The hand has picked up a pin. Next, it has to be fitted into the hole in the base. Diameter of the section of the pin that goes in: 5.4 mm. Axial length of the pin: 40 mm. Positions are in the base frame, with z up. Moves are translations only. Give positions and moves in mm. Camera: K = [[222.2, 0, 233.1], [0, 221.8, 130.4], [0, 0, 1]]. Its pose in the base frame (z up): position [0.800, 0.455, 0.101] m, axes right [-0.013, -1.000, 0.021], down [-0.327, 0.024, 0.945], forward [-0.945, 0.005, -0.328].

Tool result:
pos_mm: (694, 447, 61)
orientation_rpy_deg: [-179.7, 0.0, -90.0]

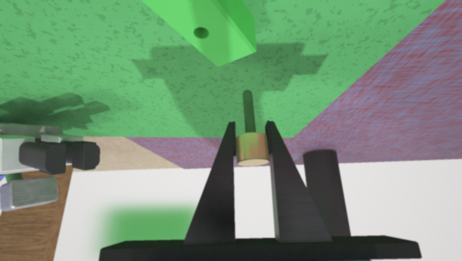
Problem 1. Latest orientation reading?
[-179.7, 0.0, -90.0]
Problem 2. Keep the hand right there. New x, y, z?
(694, 447, 61)
